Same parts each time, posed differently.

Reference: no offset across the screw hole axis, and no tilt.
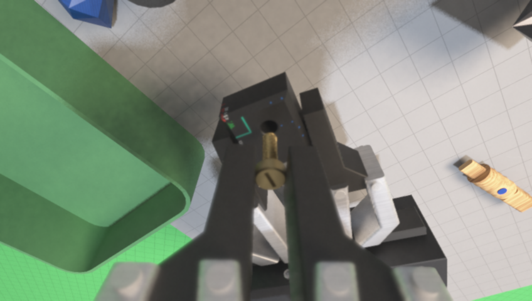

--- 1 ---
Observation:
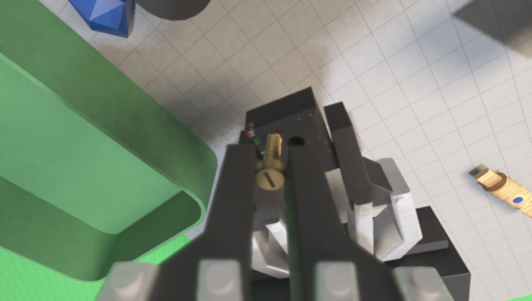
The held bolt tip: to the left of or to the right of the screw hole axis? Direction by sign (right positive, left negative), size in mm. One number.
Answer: -7
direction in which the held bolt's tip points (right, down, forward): [0.09, -0.62, 0.78]
